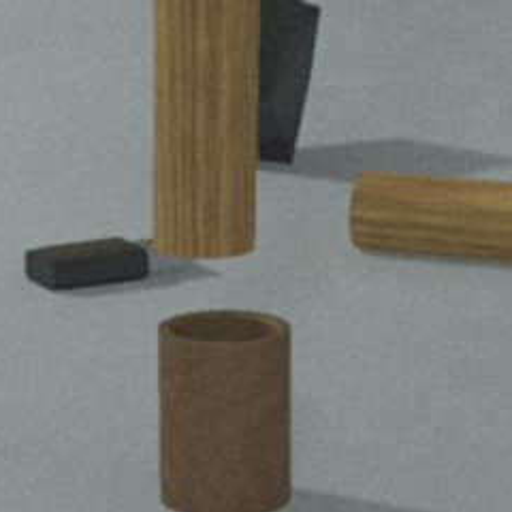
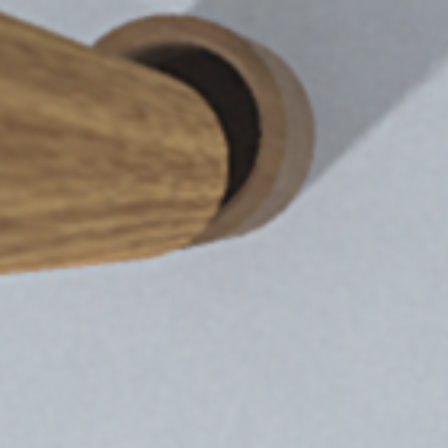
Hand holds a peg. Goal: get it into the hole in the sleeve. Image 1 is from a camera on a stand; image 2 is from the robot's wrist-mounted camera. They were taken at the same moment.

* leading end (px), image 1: (203, 246)
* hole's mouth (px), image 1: (224, 327)
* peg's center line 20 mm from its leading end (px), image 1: (205, 130)
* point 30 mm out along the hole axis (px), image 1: (223, 155)
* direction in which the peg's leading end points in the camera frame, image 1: [-0.03, 0.94, 0.34]
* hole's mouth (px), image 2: (168, 131)
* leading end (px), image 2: (132, 164)
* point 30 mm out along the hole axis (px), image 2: (116, 126)
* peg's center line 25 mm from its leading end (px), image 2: (83, 158)
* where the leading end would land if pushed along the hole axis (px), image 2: (156, 165)
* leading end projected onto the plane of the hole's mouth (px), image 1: (204, 326)
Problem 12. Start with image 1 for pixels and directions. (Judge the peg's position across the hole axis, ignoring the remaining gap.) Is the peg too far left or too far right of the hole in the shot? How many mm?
Left, 3 mm
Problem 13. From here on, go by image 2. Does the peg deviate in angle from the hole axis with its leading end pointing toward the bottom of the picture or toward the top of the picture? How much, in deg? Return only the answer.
1° down
